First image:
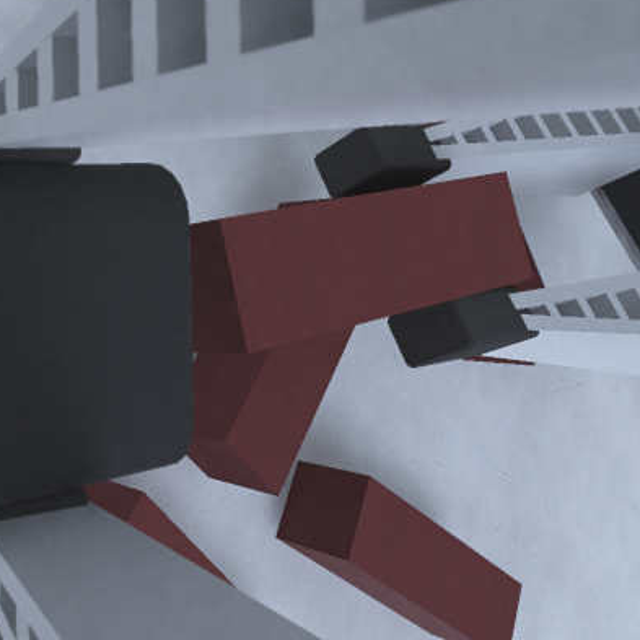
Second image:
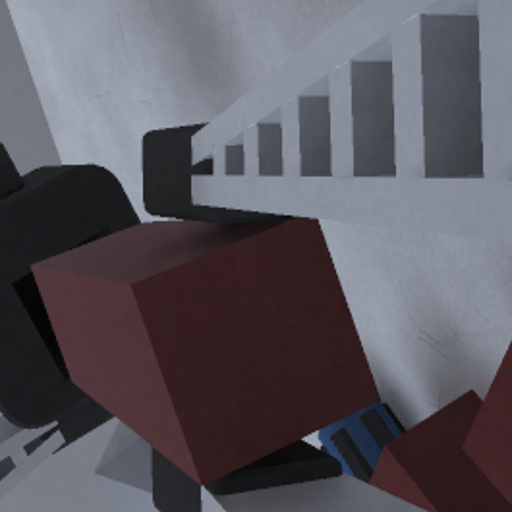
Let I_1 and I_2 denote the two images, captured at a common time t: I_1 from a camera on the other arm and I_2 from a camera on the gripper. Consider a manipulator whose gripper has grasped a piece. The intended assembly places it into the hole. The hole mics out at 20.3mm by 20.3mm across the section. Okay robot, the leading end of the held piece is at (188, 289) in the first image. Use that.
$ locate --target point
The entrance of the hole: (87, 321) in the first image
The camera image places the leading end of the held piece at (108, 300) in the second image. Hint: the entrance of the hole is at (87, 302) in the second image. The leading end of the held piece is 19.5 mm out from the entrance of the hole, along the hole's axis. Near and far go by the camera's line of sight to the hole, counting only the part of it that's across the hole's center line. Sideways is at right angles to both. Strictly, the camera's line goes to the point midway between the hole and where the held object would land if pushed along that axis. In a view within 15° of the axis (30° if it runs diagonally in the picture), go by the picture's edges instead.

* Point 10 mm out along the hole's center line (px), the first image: (141, 315)
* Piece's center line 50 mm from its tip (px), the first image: (401, 244)
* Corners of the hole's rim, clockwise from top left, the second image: (11, 283), (108, 226), (159, 321), (65, 380)
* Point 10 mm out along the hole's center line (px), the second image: (102, 309)
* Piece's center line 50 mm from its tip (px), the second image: (200, 327)
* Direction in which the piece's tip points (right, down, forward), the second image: [-0.30, 0.07, 0.95]
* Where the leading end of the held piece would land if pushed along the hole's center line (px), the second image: (78, 287)
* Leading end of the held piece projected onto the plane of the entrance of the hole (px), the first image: (86, 299)
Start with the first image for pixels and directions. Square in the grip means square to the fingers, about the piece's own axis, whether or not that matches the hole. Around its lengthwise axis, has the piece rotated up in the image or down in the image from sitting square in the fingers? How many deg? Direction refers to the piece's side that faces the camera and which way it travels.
Down, 17 deg
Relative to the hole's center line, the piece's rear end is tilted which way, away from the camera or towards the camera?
Towards
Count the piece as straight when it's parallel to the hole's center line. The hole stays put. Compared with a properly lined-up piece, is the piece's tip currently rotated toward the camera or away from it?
The tip is rotated 3° away from the camera.
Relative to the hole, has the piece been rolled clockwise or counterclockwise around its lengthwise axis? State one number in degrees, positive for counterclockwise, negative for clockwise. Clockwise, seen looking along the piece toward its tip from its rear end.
-10
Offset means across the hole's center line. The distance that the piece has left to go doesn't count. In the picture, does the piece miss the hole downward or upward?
It misses upward in the picture.
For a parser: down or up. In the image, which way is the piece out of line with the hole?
up
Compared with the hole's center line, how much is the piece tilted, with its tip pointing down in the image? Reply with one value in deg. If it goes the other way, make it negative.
+5
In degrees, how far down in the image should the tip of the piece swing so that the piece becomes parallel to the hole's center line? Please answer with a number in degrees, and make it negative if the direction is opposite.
-5
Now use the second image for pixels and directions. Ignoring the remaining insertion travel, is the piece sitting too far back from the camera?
No.
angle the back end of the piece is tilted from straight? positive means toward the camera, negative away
+5°
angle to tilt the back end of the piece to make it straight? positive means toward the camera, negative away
-5°
